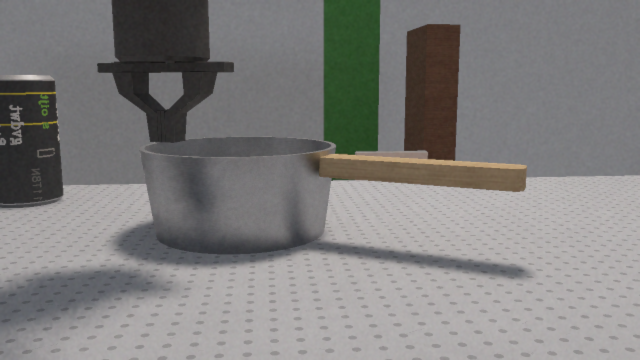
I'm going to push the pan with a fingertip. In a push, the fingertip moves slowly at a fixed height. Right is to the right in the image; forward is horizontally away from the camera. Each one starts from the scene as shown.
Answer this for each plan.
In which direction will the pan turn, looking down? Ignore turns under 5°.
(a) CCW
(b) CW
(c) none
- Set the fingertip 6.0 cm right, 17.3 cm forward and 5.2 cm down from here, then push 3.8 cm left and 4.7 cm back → a
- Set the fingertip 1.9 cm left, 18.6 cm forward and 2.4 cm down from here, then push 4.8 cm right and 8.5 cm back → c
